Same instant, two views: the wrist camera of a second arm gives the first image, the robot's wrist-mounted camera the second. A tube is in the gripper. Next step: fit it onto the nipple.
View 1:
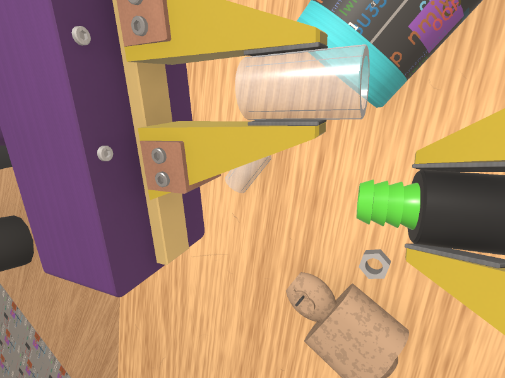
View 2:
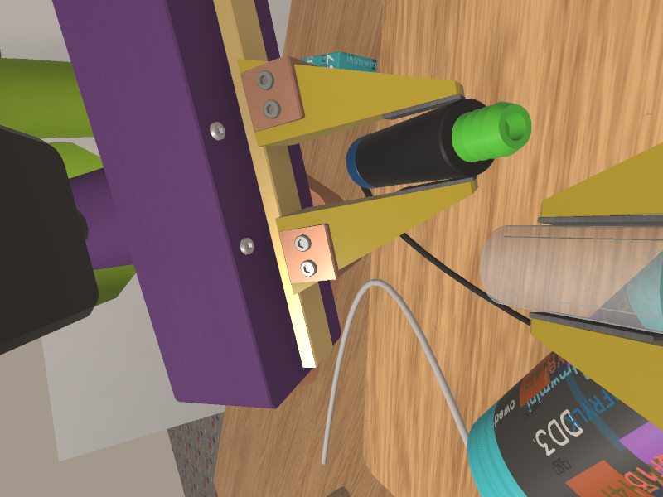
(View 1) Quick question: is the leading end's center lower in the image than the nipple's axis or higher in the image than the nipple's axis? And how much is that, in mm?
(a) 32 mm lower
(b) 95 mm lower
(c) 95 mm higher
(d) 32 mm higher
d
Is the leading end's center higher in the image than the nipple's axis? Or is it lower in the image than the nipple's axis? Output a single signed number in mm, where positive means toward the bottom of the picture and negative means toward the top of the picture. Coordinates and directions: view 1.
-32
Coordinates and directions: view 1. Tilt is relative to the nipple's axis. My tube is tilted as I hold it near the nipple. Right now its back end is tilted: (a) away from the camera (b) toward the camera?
a
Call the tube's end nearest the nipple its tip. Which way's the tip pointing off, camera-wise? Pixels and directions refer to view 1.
Toward the camera.
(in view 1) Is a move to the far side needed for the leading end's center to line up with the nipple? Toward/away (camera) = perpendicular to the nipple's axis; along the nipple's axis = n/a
yes
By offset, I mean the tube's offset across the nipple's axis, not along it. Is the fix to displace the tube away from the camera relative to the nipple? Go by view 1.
Yes
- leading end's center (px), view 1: [365, 83]
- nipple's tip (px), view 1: [358, 200]
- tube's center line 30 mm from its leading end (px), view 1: [259, 88]
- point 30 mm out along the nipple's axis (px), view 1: [257, 191]
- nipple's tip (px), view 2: [515, 126]
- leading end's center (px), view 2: [505, 264]
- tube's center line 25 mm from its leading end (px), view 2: [627, 275]
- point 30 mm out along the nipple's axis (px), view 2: [661, 90]
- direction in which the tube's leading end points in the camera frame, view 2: [-0.52, -0.05, 0.85]
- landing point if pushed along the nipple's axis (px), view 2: [500, 264]
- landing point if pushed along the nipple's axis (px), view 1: [371, 83]
